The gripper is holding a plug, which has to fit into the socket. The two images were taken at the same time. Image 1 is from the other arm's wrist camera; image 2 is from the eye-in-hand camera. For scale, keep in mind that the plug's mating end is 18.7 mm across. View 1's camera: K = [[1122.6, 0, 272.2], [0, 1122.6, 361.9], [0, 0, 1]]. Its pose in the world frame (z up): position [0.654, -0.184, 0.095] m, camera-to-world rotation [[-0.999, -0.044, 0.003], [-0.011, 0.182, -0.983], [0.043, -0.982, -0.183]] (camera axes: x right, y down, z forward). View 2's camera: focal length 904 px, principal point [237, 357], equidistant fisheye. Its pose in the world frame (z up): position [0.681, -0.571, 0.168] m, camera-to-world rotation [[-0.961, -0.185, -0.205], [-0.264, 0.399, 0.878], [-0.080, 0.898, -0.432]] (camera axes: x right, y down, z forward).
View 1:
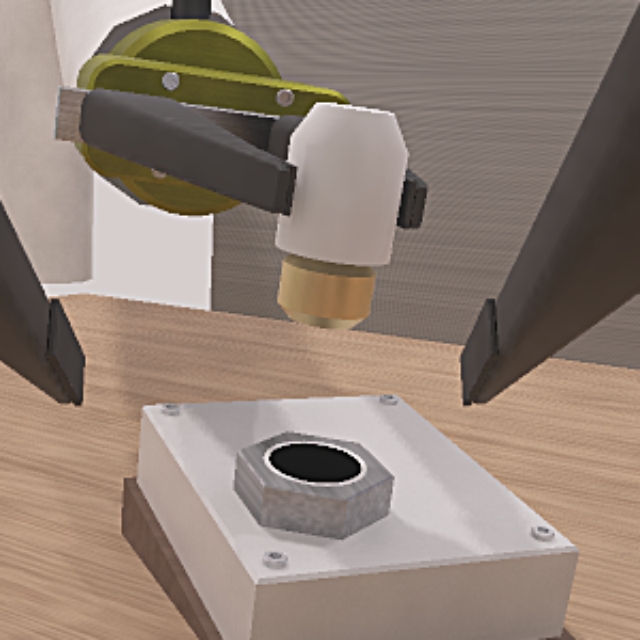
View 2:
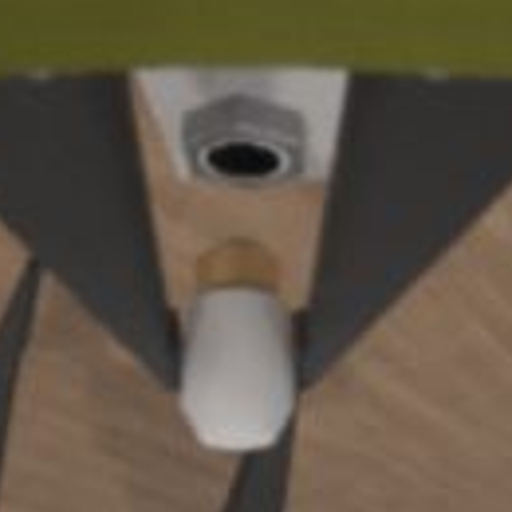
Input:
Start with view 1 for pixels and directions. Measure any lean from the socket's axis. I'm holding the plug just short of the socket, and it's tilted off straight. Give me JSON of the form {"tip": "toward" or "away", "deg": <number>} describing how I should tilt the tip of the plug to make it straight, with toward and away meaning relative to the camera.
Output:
{"tip": "away", "deg": 4.7}
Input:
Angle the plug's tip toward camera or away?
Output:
away
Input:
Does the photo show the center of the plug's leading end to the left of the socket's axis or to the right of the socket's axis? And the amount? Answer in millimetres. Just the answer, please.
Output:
2.4 mm left
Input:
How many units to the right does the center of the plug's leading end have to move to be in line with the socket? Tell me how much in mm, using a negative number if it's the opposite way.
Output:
2.4
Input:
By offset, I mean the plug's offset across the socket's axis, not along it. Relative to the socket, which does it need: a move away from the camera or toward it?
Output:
toward
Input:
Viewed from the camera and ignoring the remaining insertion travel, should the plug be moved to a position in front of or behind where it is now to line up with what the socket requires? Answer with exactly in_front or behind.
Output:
in_front
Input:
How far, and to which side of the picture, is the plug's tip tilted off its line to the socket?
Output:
2.1° to the left
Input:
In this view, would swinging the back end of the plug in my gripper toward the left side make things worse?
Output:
No
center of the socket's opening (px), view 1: [315, 462]
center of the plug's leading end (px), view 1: [320, 320]
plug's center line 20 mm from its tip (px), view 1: [336, 222]
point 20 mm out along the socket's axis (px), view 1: [327, 370]
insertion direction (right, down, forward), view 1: [-0.10, 0.94, 0.34]
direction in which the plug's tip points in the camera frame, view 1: [-0.15, 0.95, 0.26]
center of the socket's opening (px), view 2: [243, 160]
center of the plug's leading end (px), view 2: [237, 252]
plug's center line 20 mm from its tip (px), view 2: [237, 337]
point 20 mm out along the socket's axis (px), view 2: [238, 236]
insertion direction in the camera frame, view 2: [0.06, -0.96, 0.27]
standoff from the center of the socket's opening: 27.4 mm
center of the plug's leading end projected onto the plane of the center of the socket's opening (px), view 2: [244, 143]
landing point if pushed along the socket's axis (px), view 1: [305, 445]
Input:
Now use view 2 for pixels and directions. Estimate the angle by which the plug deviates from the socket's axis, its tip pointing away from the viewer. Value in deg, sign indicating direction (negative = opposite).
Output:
3.9
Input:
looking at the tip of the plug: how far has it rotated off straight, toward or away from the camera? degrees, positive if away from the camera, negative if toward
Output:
+3.9°
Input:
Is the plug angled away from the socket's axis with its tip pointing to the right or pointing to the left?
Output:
left
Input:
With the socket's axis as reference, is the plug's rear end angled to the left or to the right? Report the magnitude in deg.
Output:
3.3 deg right
